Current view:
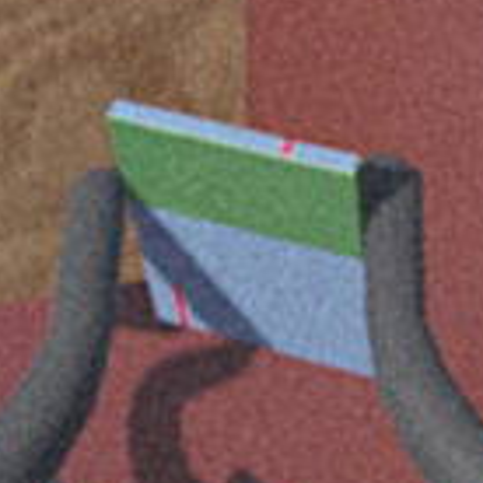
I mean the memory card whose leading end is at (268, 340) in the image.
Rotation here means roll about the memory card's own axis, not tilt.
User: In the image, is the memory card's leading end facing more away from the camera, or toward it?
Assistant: away

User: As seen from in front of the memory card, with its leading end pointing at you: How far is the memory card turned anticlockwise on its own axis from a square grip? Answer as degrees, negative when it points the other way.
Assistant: 20
